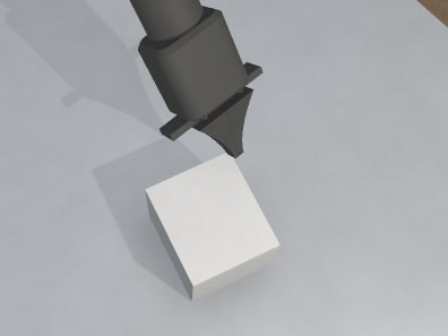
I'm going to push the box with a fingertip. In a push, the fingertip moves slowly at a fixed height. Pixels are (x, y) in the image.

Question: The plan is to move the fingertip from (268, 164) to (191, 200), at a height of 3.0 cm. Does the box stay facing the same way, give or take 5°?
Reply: No

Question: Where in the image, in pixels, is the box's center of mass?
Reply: (209, 229)

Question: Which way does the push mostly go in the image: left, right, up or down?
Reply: left
